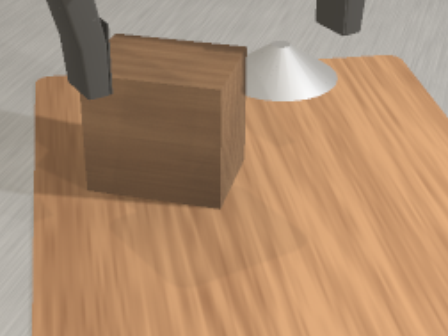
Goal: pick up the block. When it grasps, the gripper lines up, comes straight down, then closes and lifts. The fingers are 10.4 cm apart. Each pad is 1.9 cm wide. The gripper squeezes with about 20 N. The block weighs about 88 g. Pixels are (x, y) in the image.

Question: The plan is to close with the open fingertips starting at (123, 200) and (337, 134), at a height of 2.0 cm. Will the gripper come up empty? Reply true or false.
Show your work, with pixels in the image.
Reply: Way in: clear.
The fingers overlap it by 3.5 cm from their tips.
They meet a corner or a slope.
That's too steep for friction to hold.
Answer: true
